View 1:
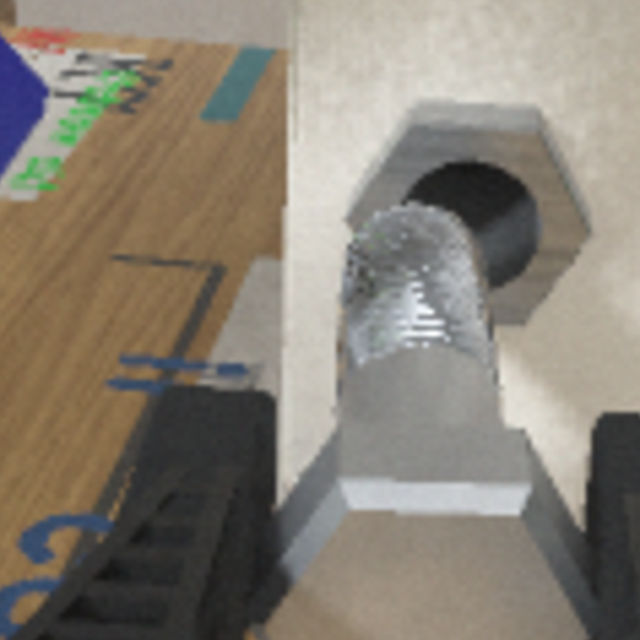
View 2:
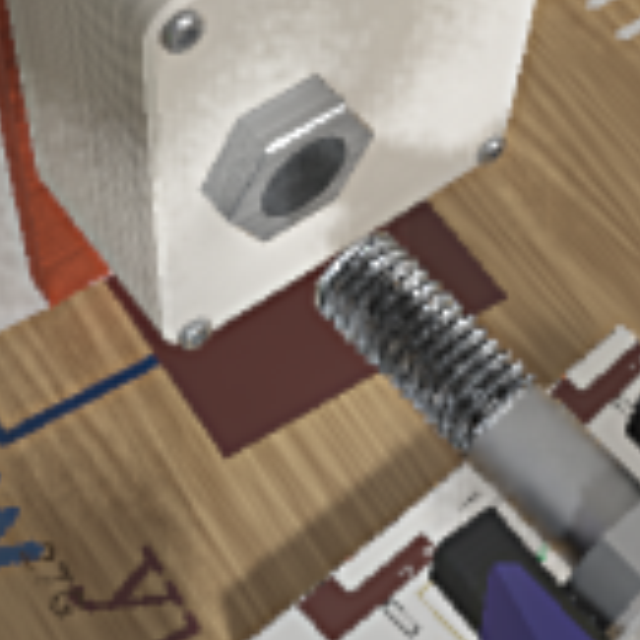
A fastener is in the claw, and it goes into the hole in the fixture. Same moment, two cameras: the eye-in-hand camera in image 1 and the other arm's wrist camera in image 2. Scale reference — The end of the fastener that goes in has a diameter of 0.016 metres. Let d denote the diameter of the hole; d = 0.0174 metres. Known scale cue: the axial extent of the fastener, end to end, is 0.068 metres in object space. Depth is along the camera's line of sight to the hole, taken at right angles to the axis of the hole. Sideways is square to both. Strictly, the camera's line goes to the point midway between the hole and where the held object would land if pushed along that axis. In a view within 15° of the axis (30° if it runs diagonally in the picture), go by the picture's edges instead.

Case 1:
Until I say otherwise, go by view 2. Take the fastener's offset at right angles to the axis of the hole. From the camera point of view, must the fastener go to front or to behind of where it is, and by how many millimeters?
To behind, 5.4 mm
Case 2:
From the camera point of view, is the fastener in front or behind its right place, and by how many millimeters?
In front, 5.4 mm
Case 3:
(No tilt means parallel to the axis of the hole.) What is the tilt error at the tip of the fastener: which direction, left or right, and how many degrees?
Left, 3°
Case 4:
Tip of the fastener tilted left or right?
Left
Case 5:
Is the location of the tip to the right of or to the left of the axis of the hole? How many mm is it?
Left, 4.2 mm
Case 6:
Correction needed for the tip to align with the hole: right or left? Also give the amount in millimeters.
Right, 4.2 mm
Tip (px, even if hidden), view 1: (413, 267)
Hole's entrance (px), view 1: (469, 228)
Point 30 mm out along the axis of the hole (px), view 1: (465, 339)
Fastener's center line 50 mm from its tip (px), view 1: (422, 507)
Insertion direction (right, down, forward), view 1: [0.02, -0.46, 0.89]
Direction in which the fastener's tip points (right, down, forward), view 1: [-0.04, -0.46, 0.89]
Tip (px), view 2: (350, 269)
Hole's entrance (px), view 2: (304, 177)
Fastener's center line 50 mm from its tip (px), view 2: (581, 501)
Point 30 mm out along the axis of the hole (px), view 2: (422, 307)
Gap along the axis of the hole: 19.5 mm
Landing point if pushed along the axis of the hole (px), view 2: (274, 183)
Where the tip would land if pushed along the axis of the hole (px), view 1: (420, 200)
